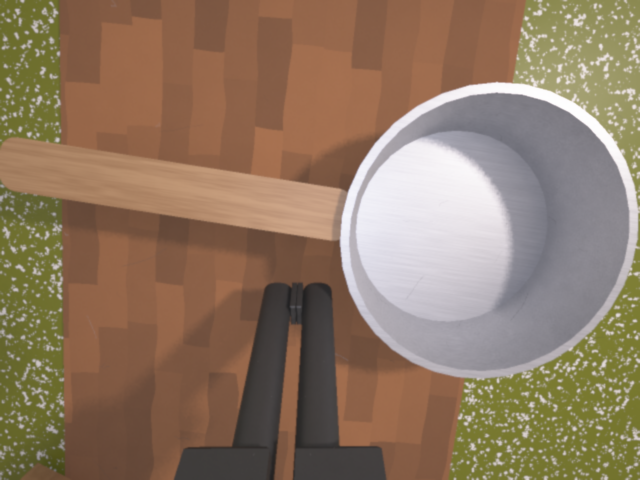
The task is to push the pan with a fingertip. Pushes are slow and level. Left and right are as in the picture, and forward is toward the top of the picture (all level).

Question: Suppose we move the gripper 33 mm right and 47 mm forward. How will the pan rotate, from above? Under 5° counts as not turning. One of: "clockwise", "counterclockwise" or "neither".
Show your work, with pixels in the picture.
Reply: The push goes from (298, 290) to (367, 192).
In the picture, it goes mostly up.
The center of mass is at (435, 228). Projected to the push's height, it's at (440, 229).
The push's line passes left of the center of mass.
Pushing up, left of the center of mass, turns it clockwise.
Answer: clockwise

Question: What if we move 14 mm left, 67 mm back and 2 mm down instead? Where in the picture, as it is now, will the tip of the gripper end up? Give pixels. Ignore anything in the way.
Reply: (272, 415)

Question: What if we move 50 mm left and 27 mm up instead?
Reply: (167, 310)

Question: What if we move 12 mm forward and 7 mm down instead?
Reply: (298, 262)
